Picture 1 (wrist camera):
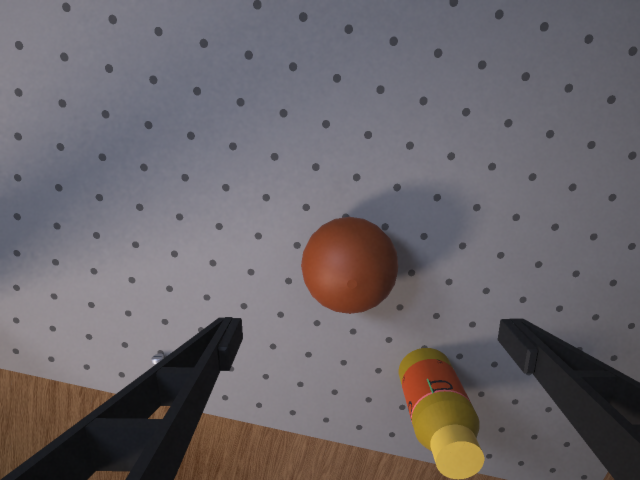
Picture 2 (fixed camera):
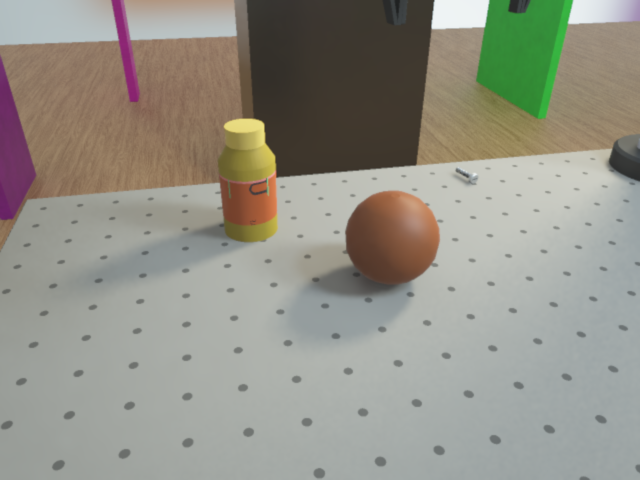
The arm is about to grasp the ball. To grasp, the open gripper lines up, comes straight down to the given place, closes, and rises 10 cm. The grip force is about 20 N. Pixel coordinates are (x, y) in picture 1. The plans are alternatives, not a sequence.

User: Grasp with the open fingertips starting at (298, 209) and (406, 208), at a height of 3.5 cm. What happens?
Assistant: The fingers miss it, and close on air.

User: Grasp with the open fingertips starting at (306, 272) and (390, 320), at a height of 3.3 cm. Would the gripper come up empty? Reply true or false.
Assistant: true

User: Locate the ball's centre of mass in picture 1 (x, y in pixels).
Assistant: (349, 265)
